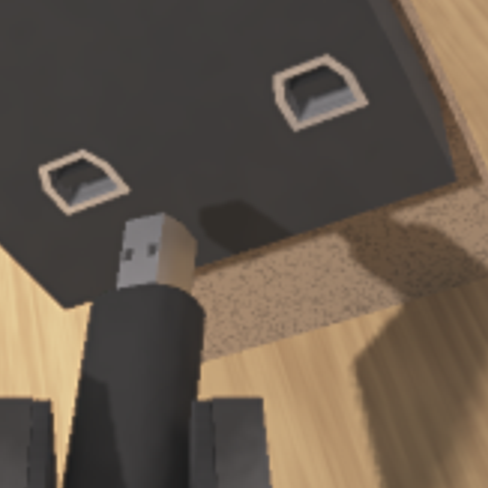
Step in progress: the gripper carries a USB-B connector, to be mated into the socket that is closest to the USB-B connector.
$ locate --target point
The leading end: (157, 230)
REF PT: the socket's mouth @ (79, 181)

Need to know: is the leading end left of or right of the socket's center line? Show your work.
Leading end at (157, 230), socket at (79, 181)
Gap along the axis ≈ 9.0 mm
Pushed straight in, it lands at (159, 182)
Its miss has a component of 79.8 px right
Scale that way ≈ 7.21 px/mm
Offset = 79.8 / 7.21 = 11.1 mm
Final answer: Right
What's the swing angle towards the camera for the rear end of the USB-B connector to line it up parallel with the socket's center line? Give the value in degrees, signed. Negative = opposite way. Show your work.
If it were straight, the USB-B connector would be seen about 48° from end-on
It's seen about 56° from end-on
Its rear end leans 56 - 48 = 8° farther from the camera, so its leading end points closer to the camera
Final answer: 8
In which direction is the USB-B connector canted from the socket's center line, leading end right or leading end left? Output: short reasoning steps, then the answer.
Leading end at (157, 230)
30 mm back along its center line: (131, 438)
If it were straight, that would be at (149, 424)
The difference has a component of 15.4 px left
At about 8.51 px/mm, that's 15.4 / 8.51 = 1.8 mm
Its rear end leans asin(1.8 / 30) = 3° that way, so its leading end points right
Final answer: Right
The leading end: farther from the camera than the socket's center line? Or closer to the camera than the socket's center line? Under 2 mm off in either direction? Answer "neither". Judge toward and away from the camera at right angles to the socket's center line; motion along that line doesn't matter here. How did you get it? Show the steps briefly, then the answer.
Leading end at (157, 230), socket at (79, 181)
Gap along the axis ≈ 9.0 mm
Pushed straight in, it lands at (159, 182)
Its miss has a component of 4.8 px closer to the camera
Scale that way ≈ 5.02 px/mm
Offset = 4.8 / 5.02 = 1.0 mm
Final answer: neither
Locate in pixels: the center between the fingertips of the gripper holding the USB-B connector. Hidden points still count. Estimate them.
(122, 445)
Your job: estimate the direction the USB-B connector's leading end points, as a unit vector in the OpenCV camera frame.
[0.15, -0.83, 0.54]
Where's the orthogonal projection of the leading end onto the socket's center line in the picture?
(74, 229)
